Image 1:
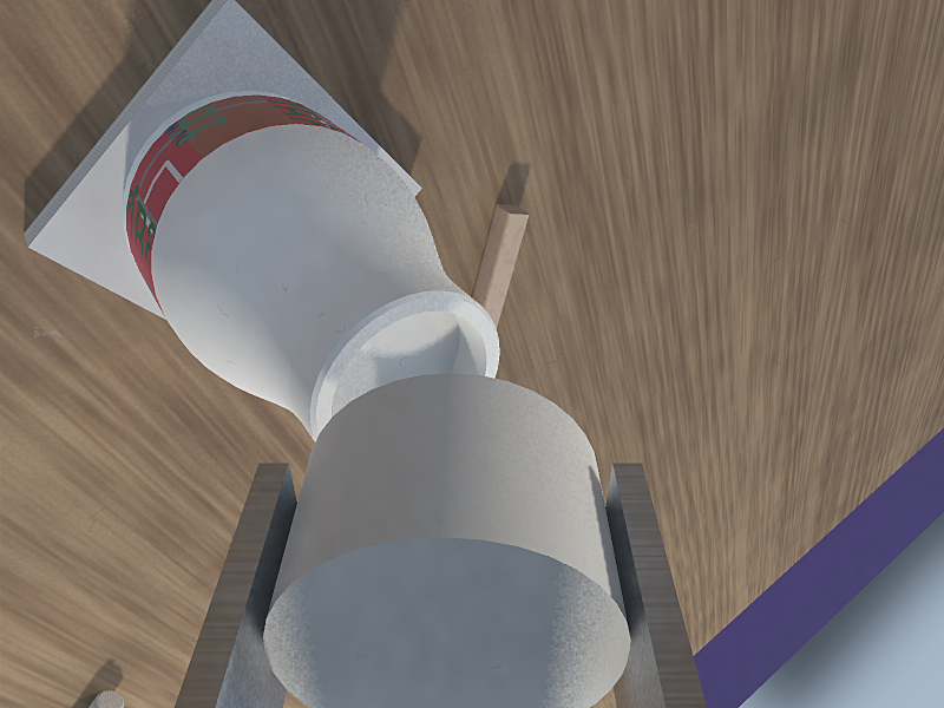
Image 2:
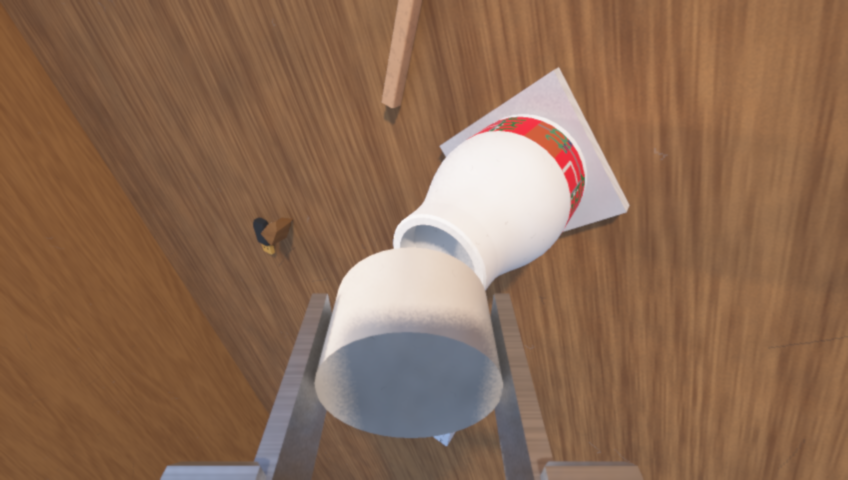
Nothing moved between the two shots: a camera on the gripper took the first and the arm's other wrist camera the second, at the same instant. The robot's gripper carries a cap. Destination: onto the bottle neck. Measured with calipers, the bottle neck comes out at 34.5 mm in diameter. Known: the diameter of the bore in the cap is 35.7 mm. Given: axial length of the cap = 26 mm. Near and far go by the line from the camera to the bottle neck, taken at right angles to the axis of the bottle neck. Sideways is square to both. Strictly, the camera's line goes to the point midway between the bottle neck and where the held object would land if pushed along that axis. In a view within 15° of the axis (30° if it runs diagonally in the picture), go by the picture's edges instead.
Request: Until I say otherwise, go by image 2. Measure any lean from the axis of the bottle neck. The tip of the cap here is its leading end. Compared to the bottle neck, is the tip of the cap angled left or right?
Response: Left.
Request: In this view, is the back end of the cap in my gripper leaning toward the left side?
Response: No
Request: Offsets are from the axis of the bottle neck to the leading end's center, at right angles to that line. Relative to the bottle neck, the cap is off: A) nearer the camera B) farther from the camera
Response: A
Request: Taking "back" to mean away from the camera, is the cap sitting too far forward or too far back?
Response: too far forward
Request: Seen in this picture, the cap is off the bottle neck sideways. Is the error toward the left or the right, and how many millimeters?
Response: Toward the right, 3.5 mm
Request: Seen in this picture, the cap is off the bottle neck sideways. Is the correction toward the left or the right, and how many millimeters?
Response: Toward the left, 3.5 mm
